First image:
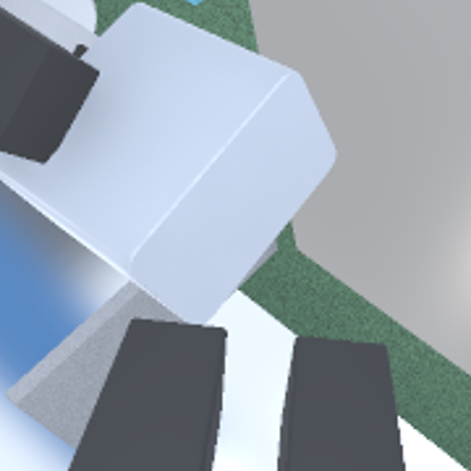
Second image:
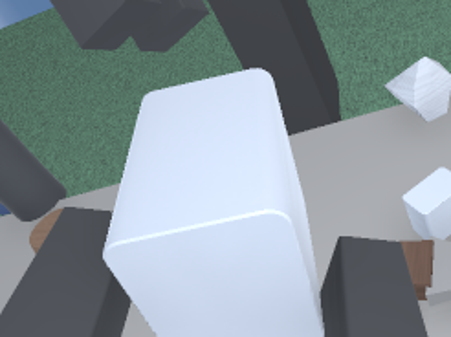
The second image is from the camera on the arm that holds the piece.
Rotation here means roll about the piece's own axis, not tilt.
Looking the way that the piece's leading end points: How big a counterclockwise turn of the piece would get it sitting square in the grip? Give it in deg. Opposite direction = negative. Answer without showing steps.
-20
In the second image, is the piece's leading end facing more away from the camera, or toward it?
Away
